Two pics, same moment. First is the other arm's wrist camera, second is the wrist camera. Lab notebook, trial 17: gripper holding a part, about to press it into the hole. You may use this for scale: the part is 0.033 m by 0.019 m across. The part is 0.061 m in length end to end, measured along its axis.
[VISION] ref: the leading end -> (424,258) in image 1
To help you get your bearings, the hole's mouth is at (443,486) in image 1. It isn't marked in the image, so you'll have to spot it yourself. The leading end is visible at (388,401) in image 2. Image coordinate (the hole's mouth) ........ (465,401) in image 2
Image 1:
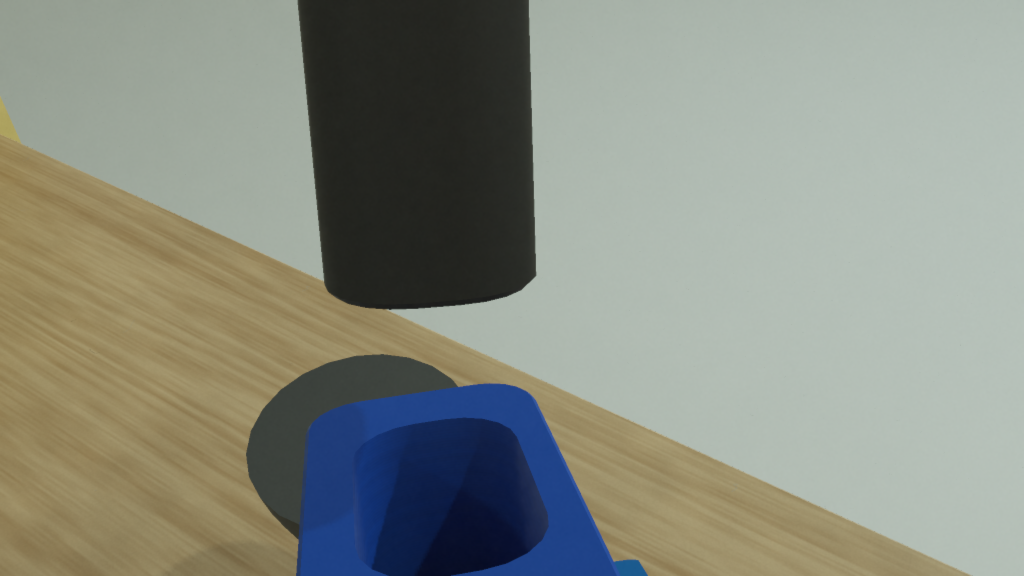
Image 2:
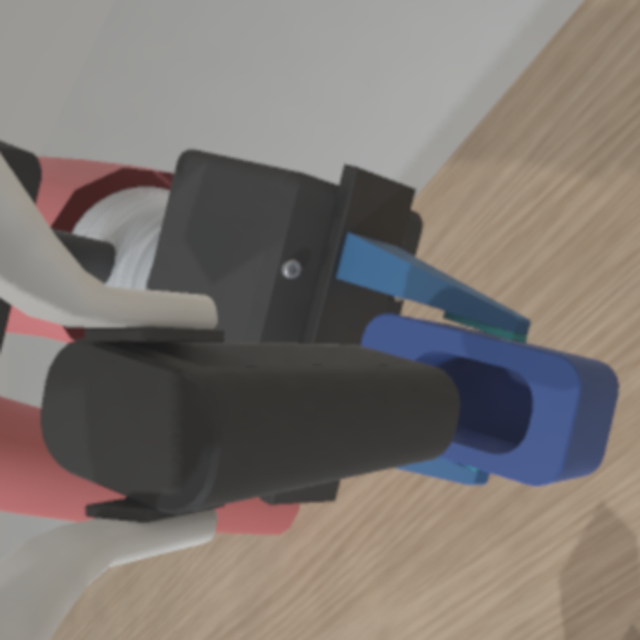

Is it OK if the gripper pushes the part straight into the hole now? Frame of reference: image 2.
No. Swing the part's back end 3° up in the image, pivoting on its leading end. Shift the part 3 mm toward the camera. Then guide it straight in.
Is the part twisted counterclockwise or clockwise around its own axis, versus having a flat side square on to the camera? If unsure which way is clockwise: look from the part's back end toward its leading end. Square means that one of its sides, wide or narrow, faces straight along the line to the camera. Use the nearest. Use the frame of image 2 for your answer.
Clockwise
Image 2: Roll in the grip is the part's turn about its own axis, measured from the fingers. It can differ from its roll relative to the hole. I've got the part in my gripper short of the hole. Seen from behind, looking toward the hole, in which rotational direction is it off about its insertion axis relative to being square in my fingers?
Clockwise
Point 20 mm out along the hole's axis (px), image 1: (422,315)
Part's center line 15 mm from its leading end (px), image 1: (415,104)
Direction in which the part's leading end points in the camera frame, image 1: [0.03, 0.96, 0.29]
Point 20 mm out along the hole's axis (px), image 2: (418,401)
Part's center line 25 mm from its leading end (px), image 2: (305,408)
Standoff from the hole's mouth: 27 mm
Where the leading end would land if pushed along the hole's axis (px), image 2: (455,402)
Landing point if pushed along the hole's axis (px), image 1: (452,497)
